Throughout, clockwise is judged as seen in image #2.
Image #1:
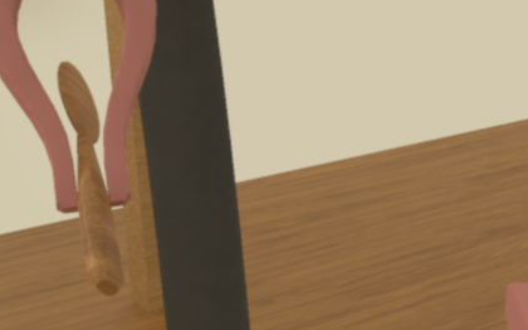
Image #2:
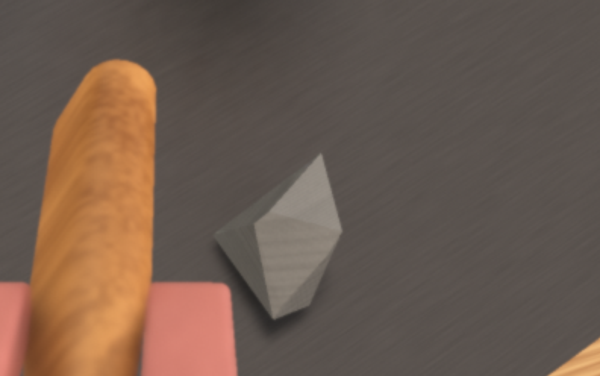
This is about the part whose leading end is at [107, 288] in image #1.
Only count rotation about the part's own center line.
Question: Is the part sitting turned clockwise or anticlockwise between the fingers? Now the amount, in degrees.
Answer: 30° clockwise
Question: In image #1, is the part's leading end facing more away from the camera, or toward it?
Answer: toward
